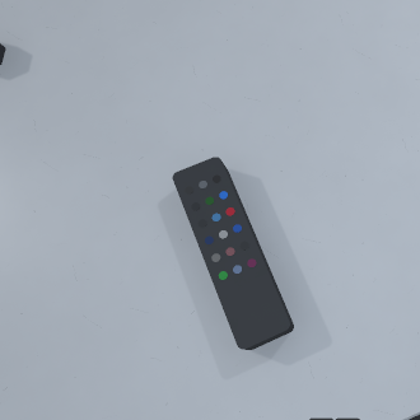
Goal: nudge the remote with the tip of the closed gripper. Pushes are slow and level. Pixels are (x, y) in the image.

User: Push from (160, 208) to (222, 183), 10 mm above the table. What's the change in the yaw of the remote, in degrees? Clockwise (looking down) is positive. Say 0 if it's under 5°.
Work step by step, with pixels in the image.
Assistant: In the image, it goes mostly right.
The center of mass is at (232, 250).
The push's line passes above the center of mass.
Pushing right, above the center of mass, turns it clockwise.
Answer: 26
